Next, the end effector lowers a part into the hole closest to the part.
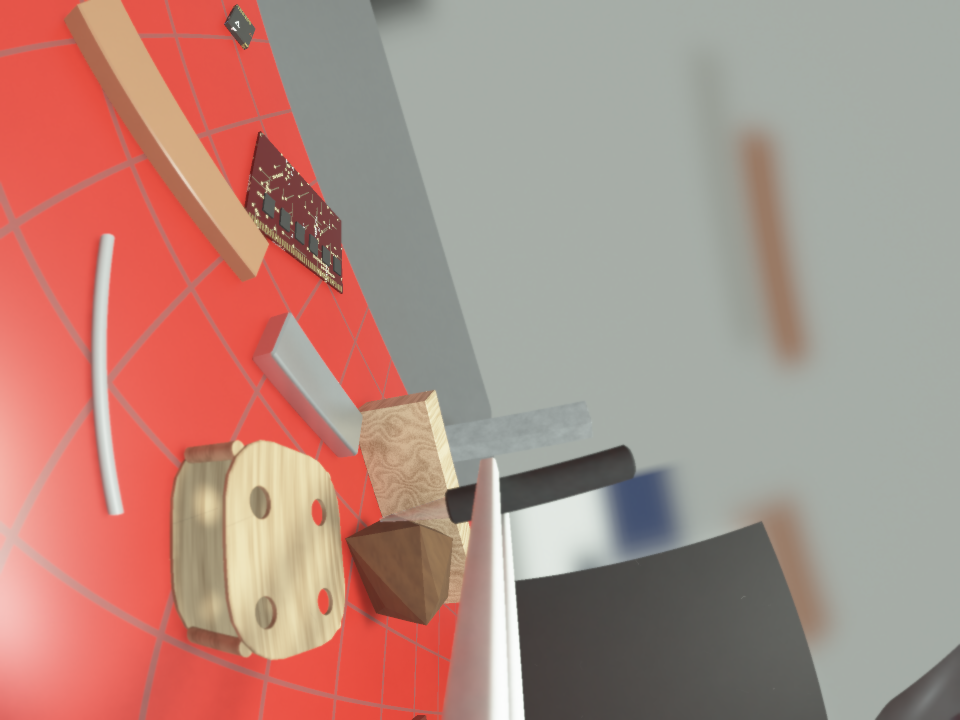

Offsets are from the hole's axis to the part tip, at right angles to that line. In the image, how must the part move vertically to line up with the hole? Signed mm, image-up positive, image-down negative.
+4 mm
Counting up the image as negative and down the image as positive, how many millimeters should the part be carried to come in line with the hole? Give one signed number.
-4 mm
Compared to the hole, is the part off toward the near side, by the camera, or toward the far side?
Toward the far side, 4 mm.
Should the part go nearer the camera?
Yes
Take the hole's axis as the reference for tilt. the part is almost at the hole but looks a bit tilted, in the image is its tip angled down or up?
its tip is angled down.
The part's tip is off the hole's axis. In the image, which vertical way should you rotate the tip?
Up
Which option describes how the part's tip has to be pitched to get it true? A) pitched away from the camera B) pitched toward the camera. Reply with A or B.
A
